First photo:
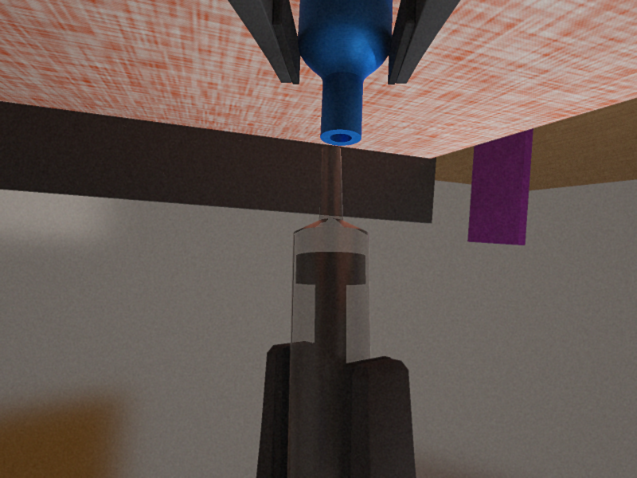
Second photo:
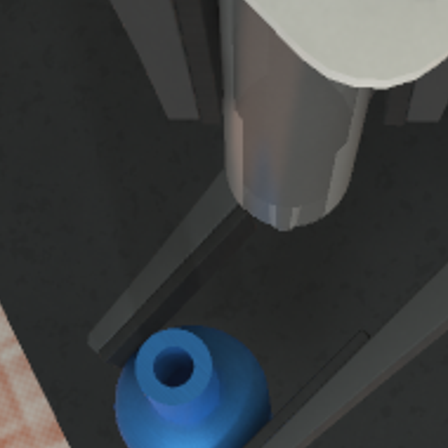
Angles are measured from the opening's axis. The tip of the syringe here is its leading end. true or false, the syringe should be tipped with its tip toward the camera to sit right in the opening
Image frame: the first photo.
true
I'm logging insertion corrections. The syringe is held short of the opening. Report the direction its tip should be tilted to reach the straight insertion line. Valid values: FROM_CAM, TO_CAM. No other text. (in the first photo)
TO_CAM
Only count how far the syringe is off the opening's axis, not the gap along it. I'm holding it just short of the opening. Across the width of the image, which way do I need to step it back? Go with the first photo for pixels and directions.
To the right.
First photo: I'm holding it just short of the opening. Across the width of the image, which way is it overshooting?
To the left.
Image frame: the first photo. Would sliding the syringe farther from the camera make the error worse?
No
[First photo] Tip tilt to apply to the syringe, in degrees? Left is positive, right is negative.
-2.0°
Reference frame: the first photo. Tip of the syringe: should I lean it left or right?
Right.
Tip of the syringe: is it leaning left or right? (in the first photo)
Left.
